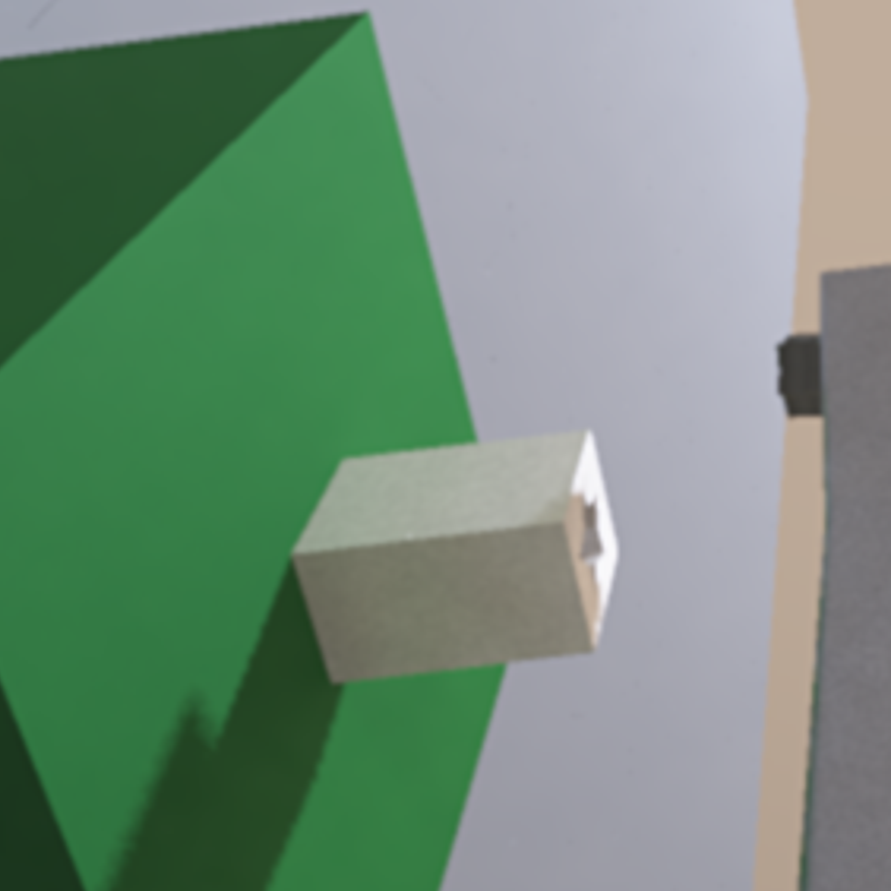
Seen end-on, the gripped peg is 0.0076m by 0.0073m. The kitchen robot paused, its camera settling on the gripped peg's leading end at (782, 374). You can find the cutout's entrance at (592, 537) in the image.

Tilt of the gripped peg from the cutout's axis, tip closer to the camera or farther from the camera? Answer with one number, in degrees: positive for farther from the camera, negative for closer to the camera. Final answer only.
+5

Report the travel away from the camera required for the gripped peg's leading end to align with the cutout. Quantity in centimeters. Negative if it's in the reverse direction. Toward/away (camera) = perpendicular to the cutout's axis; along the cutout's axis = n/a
-0.80

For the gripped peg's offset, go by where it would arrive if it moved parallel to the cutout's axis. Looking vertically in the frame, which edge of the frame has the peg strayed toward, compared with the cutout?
The top edge

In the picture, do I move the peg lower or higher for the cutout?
Move it lower in the picture.

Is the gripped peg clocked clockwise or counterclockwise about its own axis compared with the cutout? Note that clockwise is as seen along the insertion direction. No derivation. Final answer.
Counterclockwise
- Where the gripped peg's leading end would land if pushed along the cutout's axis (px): (604, 395)
